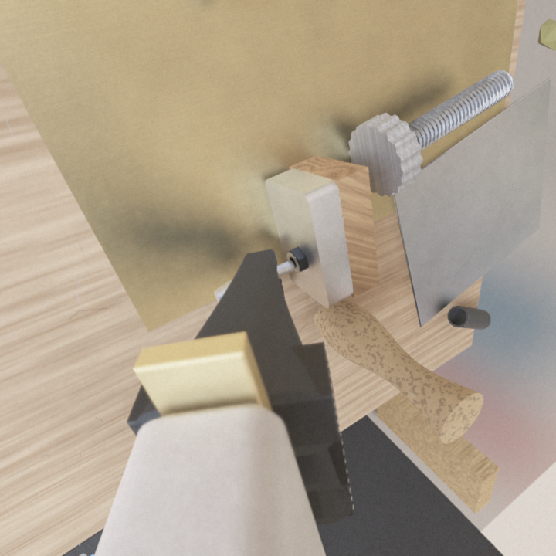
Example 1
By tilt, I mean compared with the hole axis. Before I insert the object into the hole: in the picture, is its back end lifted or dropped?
Lifted
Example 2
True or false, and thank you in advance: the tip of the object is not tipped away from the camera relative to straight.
False
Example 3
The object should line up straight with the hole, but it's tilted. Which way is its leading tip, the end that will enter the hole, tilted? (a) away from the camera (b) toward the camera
a
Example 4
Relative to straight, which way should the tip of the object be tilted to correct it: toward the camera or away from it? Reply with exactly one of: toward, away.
toward
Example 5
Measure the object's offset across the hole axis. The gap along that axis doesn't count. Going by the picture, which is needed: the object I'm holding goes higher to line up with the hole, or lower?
higher
